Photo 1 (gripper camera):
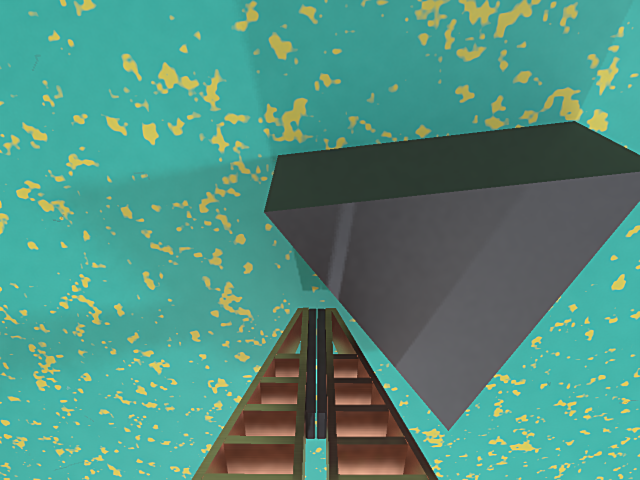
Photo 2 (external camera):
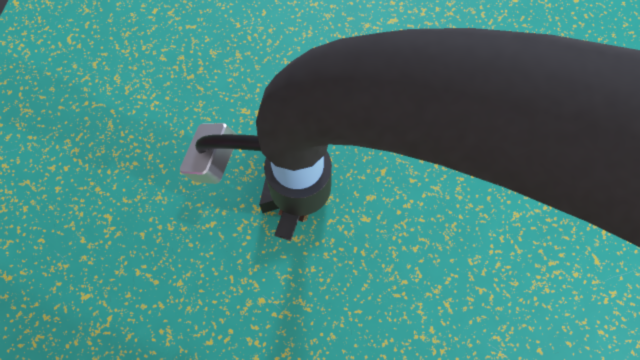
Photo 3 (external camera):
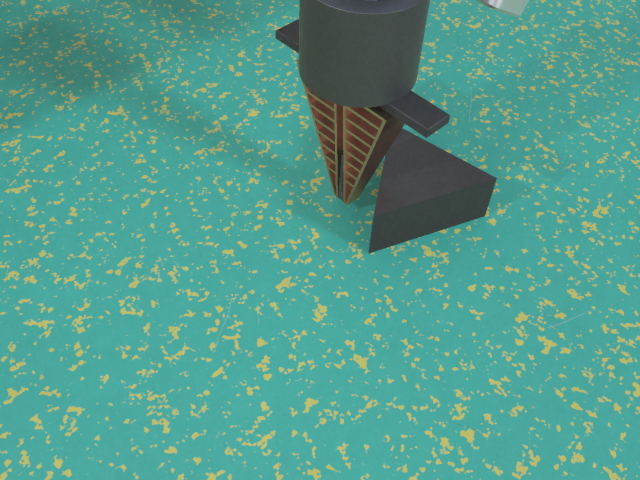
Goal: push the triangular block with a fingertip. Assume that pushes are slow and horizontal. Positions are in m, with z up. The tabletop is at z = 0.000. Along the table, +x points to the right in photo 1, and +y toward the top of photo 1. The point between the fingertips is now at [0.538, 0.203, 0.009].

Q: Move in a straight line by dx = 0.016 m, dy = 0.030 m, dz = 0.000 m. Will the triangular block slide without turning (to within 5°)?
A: No
